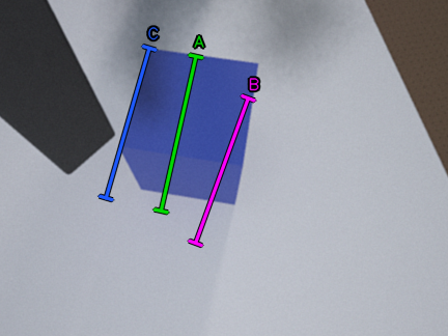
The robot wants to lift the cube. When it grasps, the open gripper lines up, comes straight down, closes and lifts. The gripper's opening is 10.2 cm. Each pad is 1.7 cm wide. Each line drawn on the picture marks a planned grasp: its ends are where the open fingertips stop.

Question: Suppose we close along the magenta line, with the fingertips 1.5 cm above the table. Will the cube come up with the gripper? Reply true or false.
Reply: true
